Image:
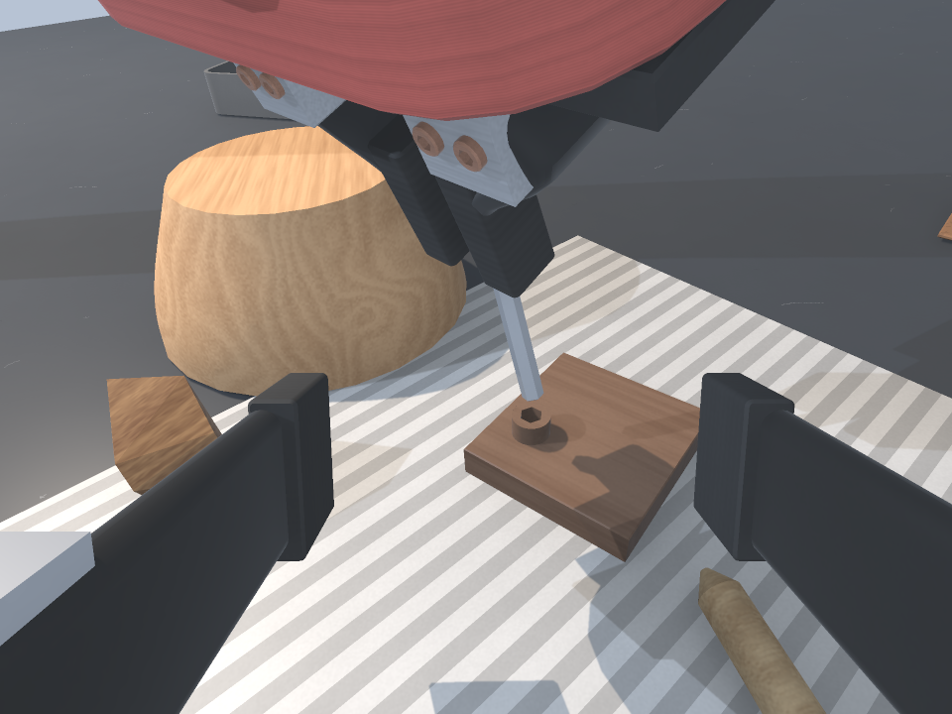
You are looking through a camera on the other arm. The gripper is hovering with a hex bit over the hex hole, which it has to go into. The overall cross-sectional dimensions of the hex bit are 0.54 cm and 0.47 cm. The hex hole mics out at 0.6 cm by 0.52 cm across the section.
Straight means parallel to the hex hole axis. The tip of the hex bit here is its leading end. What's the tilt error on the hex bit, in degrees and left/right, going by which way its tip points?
13° right
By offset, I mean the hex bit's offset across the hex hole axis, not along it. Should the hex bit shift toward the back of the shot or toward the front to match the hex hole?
Toward the back
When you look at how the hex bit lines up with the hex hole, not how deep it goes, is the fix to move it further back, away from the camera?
Yes
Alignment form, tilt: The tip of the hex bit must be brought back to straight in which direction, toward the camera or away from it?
The tip must be brought back 12° away from the camera.
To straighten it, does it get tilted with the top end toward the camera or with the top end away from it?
Top toward
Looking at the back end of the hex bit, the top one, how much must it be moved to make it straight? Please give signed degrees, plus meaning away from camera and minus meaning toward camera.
-12°
